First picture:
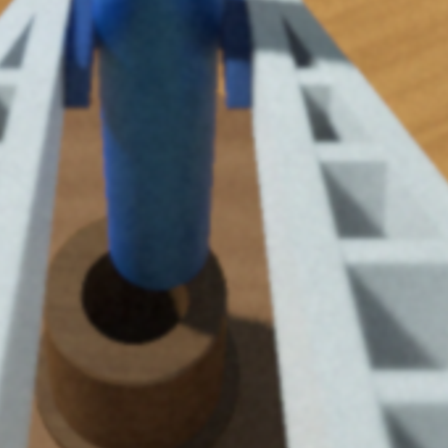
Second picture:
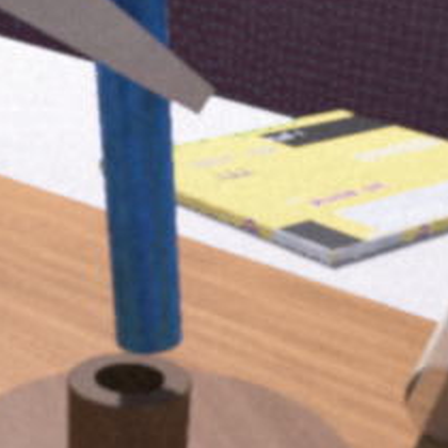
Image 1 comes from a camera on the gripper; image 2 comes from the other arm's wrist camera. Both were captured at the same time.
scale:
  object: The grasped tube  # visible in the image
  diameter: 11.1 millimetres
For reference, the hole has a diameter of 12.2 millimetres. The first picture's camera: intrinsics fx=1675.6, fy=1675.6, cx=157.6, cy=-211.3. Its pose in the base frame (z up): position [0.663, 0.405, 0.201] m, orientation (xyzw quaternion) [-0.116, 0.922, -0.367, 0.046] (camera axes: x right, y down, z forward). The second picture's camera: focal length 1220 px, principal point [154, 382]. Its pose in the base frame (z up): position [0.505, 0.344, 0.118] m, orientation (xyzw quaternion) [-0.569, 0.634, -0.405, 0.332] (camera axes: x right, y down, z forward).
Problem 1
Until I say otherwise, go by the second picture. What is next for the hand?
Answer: Swing the grasped tube's rear end 5.4° to the right and 2.0° further from the camera, pivoting on its tip. Move the grasped tube 3.0 mm to the left and 1.7 mm further from the camera. Then guide it straight in.
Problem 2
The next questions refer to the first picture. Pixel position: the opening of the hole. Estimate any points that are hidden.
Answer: [134, 293]
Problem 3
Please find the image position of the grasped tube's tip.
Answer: [159, 240]
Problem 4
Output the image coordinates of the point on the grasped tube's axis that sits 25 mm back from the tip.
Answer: [158, 139]
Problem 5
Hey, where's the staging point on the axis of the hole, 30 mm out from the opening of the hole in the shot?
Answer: [131, 152]
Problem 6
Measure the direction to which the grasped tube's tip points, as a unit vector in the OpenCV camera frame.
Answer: [0.00, 0.61, 0.79]
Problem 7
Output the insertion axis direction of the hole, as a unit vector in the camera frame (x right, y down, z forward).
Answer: [0.00, 0.69, 0.73]
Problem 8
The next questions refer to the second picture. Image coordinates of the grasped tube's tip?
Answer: [149, 339]
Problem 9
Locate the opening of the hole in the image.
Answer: [129, 378]
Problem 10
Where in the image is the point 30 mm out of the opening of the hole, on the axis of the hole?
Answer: [135, 207]
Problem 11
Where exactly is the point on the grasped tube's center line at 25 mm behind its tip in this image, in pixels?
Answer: [140, 194]
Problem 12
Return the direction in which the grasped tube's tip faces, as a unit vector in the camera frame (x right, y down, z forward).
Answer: [0.05, 0.87, 0.48]
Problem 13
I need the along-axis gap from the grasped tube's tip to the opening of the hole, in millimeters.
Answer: 8.2
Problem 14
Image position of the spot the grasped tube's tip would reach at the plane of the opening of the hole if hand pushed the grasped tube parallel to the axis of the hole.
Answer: [147, 383]
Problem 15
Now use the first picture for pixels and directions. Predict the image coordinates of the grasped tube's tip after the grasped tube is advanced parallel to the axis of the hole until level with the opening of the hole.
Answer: [159, 276]
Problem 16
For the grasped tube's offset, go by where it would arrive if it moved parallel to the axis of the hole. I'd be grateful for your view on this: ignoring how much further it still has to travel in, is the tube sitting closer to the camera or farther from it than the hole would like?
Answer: farther
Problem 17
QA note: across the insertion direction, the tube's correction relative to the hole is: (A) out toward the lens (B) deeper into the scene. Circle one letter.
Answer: A
